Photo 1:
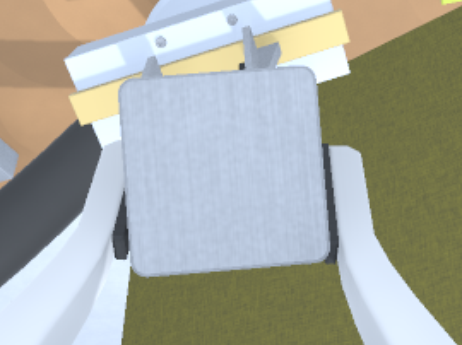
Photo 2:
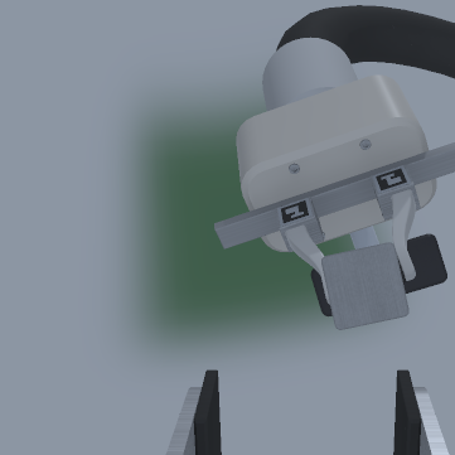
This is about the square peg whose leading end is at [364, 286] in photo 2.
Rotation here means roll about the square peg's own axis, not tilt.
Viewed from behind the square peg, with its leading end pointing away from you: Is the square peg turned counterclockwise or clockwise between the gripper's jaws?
Counterclockwise
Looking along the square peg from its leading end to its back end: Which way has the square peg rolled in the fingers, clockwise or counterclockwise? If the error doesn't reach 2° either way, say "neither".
Clockwise
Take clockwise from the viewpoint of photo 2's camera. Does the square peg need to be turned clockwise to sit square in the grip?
No
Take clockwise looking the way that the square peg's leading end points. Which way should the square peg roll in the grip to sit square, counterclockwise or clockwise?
Clockwise
